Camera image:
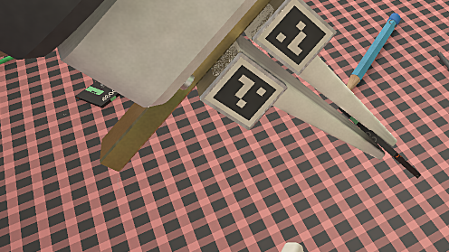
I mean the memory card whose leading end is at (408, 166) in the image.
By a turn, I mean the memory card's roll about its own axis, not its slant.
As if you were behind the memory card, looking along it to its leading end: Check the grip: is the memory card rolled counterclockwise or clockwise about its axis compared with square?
counterclockwise
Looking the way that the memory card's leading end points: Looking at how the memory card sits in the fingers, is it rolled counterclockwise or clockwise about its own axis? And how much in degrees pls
counterclockwise, 4.8 degrees
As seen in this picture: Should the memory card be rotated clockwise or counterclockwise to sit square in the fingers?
counterclockwise
